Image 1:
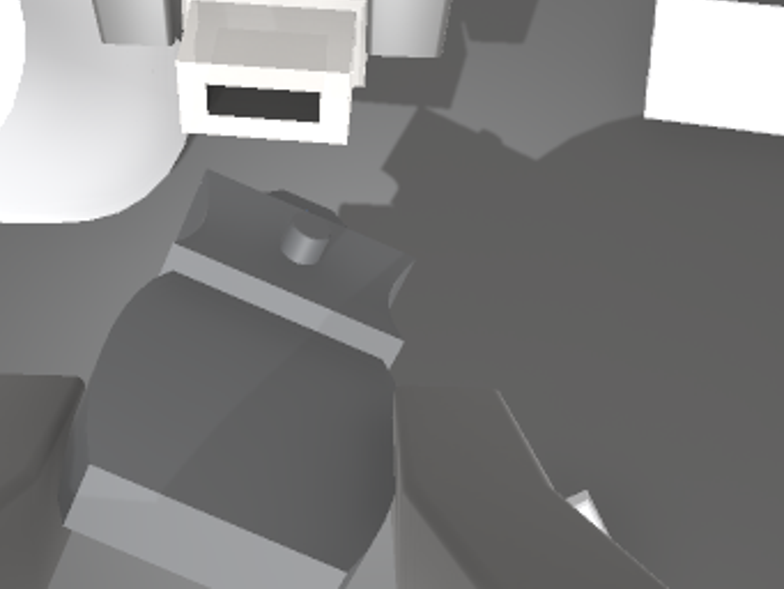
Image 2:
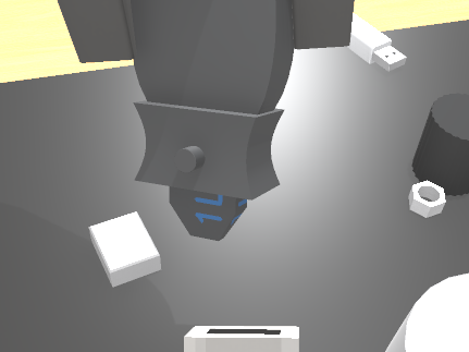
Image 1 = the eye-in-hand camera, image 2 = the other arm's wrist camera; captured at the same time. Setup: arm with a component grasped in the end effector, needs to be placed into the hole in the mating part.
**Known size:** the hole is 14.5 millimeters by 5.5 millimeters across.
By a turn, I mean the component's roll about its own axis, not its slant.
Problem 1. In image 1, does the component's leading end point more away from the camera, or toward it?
Away
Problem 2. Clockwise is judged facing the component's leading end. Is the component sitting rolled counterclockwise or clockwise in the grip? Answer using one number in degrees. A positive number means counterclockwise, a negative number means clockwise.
21
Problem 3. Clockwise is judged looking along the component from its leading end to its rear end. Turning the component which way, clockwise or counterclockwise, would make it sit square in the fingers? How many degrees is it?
21° clockwise
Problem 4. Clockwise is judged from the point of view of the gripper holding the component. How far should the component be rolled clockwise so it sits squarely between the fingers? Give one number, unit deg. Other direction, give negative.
-21
